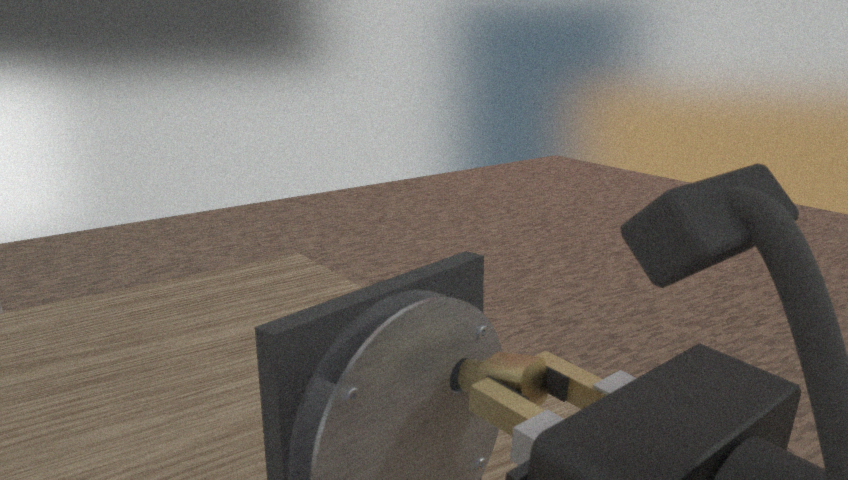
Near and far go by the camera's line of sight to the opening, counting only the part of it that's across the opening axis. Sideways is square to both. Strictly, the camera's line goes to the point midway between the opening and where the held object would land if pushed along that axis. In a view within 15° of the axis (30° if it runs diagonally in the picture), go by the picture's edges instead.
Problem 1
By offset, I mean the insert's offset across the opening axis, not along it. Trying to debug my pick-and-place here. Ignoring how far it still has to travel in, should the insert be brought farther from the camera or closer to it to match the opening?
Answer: Closer
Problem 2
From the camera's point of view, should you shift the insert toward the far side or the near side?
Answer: The near side
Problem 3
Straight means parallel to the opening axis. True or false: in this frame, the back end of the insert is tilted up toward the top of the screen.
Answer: True
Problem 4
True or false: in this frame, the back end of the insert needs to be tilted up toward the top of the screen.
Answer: False
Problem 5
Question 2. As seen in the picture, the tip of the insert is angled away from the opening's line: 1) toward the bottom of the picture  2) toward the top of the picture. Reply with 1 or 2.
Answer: 1
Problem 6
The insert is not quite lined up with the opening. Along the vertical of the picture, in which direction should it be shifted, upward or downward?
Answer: Downward
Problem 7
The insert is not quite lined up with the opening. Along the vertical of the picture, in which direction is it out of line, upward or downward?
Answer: Upward
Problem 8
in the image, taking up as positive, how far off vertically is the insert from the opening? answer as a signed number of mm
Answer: +1.2 mm
